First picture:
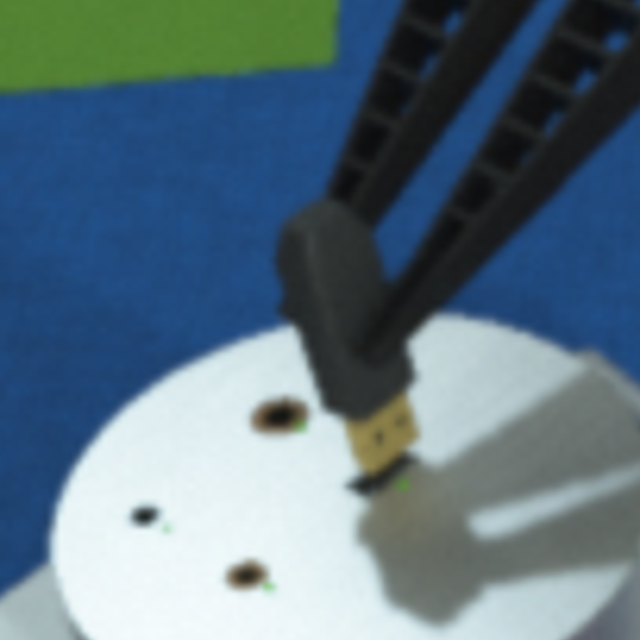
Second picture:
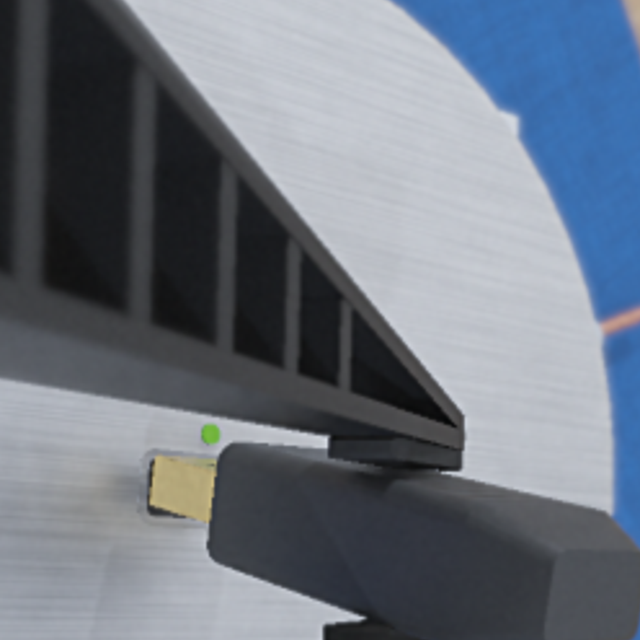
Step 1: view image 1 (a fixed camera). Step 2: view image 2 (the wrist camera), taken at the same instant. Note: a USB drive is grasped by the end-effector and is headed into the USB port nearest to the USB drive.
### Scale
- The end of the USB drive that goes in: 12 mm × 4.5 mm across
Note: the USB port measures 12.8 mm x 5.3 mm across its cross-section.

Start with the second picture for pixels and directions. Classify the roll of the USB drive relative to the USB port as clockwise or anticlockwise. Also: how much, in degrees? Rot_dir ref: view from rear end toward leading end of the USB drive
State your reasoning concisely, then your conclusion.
Across its leading end, its midline runs from (205, 507) to (211, 458)
Matched to the USB port, that would run from (204, 507) to (211, 458)
So it's rolled about 1° anticlockwise
Final answer: 1 degree anticlockwise
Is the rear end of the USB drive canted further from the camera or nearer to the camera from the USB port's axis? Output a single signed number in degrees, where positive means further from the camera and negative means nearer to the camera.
-1
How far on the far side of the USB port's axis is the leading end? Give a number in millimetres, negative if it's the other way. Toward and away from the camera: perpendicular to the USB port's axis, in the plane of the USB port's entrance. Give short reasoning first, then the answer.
The second picture: leading end at (208, 483), USB port at (206, 491)
The first picture: leading end at (389, 453), USB port at (380, 472)
Let g be the gap along the axis, d the offset away from the second picture's camera, and s the offset downward in the second picture
s ≈ -0.8 mm
In the second picture it looks 0.1 mm out along the axis: 0.55 g + 0.83 d = 0.1
In the first picture it looks 3.1 mm out along the axis: 0.75 g - 0.44 d + 0.49 s = 3.1
Solving: g = 3.4 mm, d = -2.1 mm
Final answer: -2.1
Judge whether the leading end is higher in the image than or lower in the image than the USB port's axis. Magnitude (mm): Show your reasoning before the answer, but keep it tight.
Leading end at (208, 483), USB port at (206, 491)
Gap along the axis ≈ 3.4 mm
Pushed straight in, it lands at (187, 483)
Its miss has a component of 8.6 px toward the top of the picture
Scale that way ≈ 10.7 px/mm
Offset = 8.6 / 10.7 = 0.8 mm
Final answer: 0.8 mm higher
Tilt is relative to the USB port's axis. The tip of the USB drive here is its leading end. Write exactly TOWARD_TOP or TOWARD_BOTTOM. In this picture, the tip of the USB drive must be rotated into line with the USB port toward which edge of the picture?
TOWARD_BOTTOM
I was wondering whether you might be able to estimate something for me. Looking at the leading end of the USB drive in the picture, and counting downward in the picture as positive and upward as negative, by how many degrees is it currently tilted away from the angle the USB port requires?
-9°
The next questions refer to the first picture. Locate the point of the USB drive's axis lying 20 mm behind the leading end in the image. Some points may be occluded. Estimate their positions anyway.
(358, 358)
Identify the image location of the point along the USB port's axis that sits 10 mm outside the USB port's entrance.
(372, 429)
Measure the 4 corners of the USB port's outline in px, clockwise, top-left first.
(343, 486), (396, 446), (417, 458), (365, 499)
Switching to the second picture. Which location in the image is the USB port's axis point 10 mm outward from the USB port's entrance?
(269, 492)
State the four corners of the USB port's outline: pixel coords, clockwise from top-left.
(149, 457), (263, 469), (260, 523), (146, 515)
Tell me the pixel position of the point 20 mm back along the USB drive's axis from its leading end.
(340, 522)
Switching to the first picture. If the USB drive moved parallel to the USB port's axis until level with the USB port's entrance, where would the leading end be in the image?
(392, 467)
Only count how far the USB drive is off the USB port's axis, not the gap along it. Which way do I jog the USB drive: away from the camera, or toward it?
toward
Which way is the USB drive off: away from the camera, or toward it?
away
